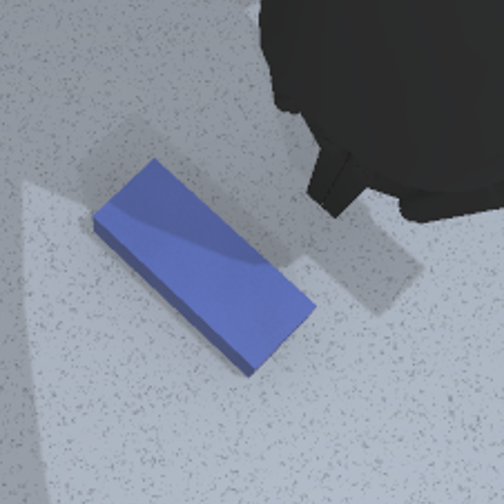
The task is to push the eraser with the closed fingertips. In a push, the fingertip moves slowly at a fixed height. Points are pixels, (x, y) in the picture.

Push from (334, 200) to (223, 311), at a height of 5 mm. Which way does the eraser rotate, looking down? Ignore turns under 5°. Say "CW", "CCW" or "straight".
CW
